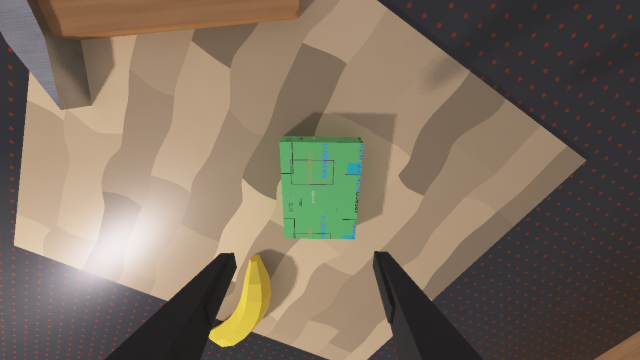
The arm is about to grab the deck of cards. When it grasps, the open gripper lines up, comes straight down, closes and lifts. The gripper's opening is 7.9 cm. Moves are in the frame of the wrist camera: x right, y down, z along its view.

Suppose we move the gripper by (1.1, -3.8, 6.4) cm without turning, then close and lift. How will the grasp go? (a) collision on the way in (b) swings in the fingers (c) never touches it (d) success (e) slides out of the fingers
d

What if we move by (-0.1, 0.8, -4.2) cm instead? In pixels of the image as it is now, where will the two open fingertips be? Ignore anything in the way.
(198, 312) and (394, 311)

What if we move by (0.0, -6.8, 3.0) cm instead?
(250, 147) and (363, 146)
